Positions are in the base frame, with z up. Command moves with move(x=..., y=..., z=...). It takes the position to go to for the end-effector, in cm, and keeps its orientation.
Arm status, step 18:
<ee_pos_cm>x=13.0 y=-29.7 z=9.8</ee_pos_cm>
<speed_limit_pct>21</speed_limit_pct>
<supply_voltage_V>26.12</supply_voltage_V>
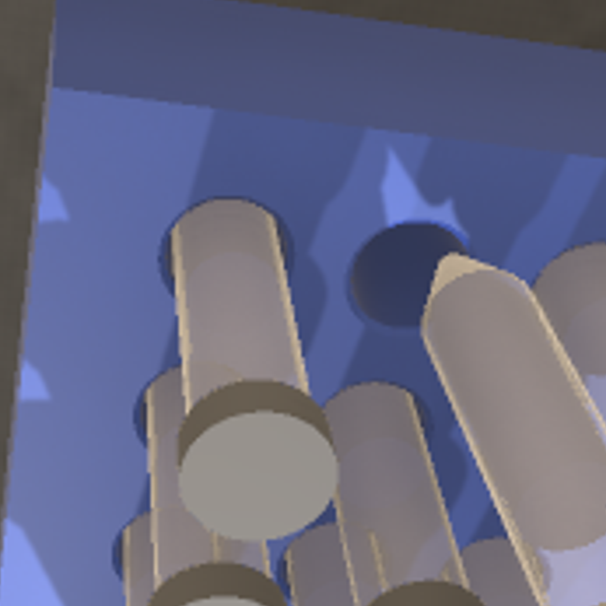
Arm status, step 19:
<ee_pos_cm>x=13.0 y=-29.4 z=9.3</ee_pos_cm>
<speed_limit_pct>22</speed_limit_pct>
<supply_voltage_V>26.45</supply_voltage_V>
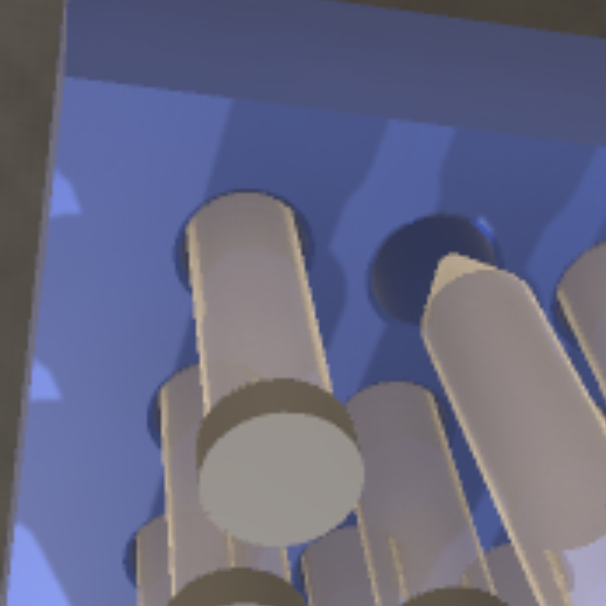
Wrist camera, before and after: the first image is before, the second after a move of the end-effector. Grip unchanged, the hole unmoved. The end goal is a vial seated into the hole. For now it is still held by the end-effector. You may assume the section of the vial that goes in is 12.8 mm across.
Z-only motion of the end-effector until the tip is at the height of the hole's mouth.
move(x=13.0, y=-29.4, z=9.2)
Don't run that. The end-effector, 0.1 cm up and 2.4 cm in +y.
move(x=13.0, y=-27.0, z=9.4)
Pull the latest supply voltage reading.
26.45 V
